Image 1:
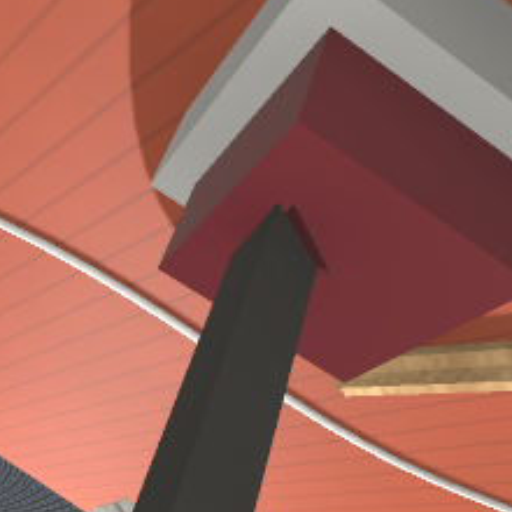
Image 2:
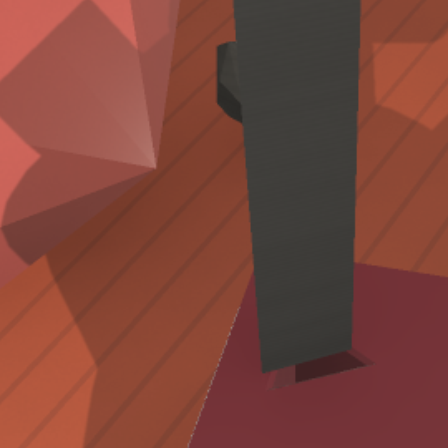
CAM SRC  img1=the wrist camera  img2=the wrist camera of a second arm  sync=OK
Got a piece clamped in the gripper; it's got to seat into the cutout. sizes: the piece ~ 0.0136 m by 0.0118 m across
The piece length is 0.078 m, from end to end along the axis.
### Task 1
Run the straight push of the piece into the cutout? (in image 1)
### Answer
No. Swing the piece's rear end 6 degrees away from the camera, pivoting on its leading end. Twist it 3 degrees clockwise, as seen from its rear end. Move the piece 1.8 mm right and 1.1 mm away from the camera. Then slide it straight in.
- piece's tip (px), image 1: (274, 243)
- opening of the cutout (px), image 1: (286, 246)
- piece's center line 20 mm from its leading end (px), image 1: (244, 336)
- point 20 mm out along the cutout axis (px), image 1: (254, 348)
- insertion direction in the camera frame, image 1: [0.34, -0.77, 0.54]
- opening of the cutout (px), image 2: (311, 352)
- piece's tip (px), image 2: (297, 343)
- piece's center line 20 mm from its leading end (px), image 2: (293, 229)
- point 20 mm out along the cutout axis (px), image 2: (312, 251)
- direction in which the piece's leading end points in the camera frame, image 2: [0.04, 0.67, 0.74]
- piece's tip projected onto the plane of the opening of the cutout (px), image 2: (297, 348)
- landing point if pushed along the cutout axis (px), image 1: (276, 238)
